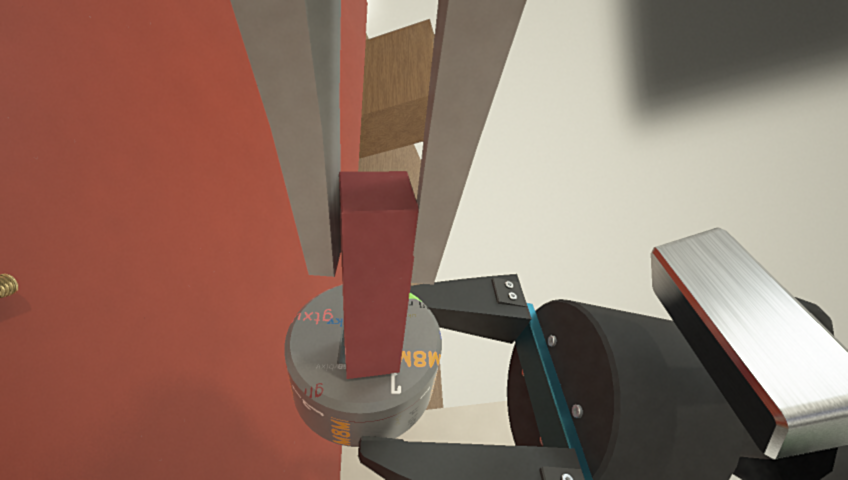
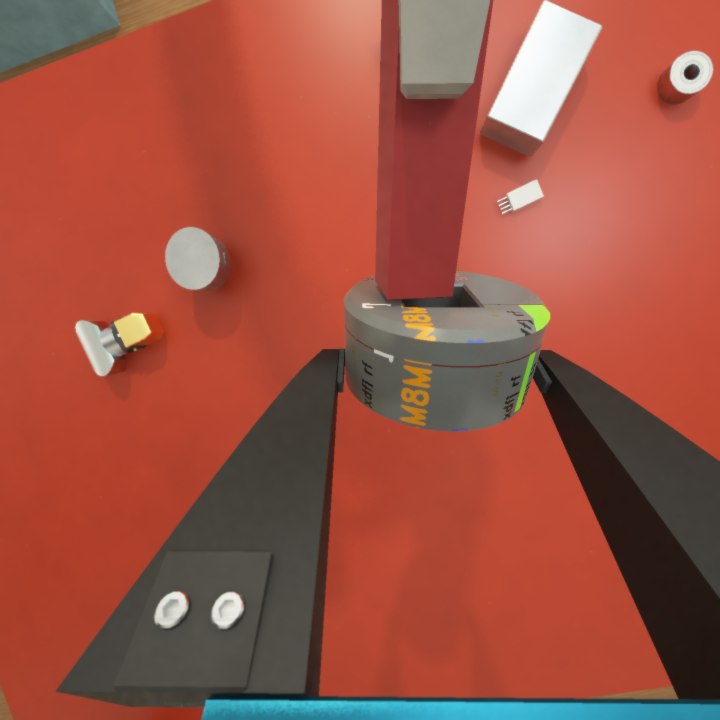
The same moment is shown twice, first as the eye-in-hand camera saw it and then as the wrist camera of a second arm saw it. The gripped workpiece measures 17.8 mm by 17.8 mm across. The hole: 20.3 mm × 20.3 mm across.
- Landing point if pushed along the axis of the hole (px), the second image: (410, 295)
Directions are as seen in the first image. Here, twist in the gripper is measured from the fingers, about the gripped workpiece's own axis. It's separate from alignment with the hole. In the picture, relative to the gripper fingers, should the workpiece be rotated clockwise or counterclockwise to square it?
It should be rotated clockwise.
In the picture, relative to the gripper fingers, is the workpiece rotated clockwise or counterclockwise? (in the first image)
It's rotated counterclockwise.
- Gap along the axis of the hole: 2 mm
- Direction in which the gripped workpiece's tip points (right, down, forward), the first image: [-0.11, 0.76, 0.64]
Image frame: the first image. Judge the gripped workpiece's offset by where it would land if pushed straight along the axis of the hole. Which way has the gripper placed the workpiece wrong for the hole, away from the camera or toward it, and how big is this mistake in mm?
Toward the camera, 8 mm.
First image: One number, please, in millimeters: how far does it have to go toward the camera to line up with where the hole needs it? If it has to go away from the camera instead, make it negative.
-8 mm
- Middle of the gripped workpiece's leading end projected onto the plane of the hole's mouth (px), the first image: (370, 356)
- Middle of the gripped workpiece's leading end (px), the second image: (411, 289)
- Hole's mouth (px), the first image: (369, 338)
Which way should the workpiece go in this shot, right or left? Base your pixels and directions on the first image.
It should go left.
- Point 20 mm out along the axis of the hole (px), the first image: (371, 303)
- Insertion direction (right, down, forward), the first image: [-0.11, 0.76, 0.64]
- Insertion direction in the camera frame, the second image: [0.00, 0.87, 0.49]
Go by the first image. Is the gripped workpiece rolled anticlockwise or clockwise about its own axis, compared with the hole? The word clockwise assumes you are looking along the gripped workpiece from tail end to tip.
Anticlockwise
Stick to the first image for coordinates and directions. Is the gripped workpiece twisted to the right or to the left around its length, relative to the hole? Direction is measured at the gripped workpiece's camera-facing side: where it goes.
Right
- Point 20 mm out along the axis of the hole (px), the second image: (445, 220)
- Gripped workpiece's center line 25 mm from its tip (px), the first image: (372, 307)
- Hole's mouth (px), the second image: (436, 294)
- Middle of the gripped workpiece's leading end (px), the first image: (370, 353)
